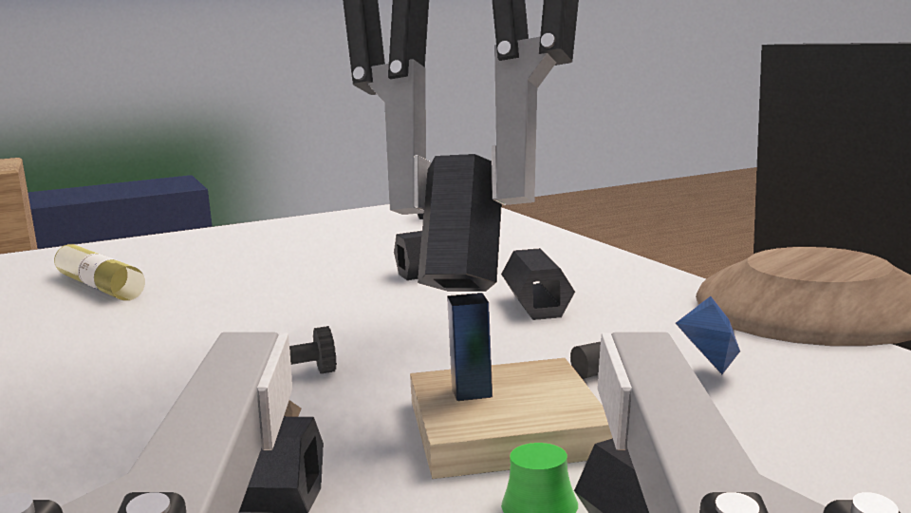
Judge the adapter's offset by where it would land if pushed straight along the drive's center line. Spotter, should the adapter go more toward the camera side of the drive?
No
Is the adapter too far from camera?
No
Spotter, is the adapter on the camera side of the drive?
Yes
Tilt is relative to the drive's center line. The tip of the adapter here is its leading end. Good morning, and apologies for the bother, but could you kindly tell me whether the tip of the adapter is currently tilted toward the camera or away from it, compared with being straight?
Toward
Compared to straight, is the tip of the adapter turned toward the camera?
Yes
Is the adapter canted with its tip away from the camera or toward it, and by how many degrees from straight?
Tip toward the camera, 30°
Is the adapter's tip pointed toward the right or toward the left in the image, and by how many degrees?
Toward the left, 7°
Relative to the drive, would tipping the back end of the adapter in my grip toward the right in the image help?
No
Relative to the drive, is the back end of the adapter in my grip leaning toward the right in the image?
Yes
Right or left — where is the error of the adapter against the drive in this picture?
Left
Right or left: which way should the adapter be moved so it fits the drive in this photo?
right
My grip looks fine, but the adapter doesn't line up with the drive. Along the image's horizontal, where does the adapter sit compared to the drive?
To the left of it.
